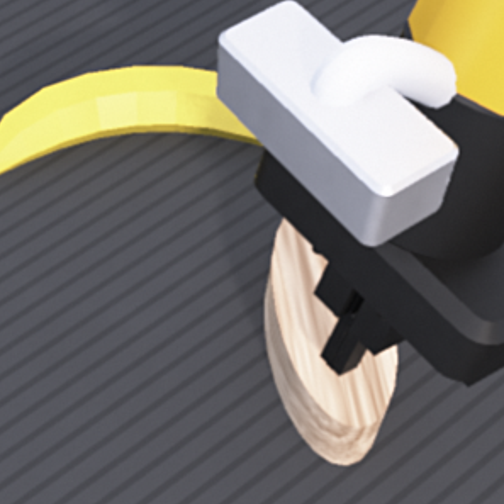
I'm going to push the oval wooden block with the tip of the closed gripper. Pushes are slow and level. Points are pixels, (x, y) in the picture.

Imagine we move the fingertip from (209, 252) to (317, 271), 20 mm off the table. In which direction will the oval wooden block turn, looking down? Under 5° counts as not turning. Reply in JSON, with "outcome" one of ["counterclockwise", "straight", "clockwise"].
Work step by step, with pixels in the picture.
In the picture, it goes mostly right.
The center of mass is at (327, 328). Projected to the push's height, it's at (328, 322).
The push's line passes above the center of mass.
Pushing right, above the center of mass, turns it clockwise.
Answer: {"outcome": "clockwise"}
